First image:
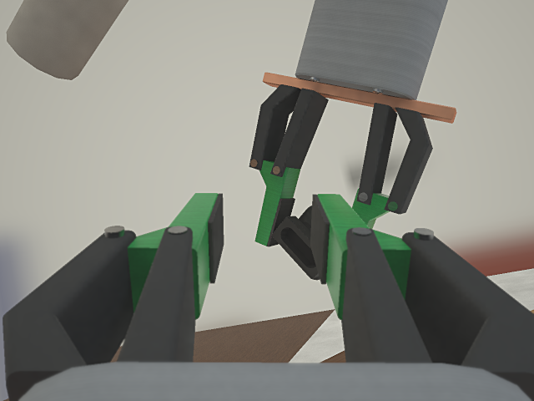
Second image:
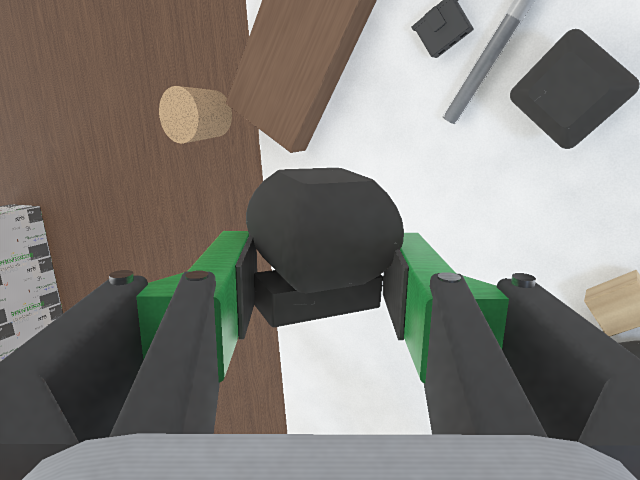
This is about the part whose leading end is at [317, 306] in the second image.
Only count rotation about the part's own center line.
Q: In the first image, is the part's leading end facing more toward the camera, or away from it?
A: Toward
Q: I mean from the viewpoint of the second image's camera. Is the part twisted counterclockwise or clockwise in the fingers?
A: Counterclockwise
